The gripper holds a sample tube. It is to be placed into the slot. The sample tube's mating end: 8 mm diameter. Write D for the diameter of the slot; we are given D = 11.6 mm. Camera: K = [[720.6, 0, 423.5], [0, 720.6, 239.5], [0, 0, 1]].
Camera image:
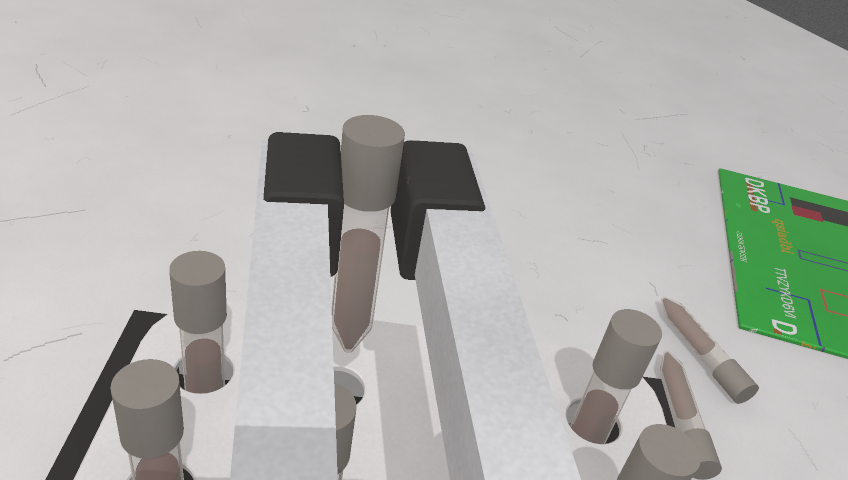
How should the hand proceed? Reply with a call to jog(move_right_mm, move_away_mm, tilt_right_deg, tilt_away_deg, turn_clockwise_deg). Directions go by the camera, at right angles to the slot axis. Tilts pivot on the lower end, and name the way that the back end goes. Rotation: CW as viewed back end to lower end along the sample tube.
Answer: jog(-1.5, 0.0, 0, 0, 0)
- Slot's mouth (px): (336, 387)
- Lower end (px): (348, 349)
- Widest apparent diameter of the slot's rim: 57 px
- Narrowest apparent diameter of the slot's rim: 44 px
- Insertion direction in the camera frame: [-0.14, 0.78, 0.61]
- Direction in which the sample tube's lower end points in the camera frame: [-0.14, 0.78, 0.61]
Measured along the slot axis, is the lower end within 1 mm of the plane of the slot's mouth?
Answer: No
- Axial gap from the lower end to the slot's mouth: 11.5 mm
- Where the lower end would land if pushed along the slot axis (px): (344, 387)
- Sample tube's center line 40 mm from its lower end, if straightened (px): (367, 179)
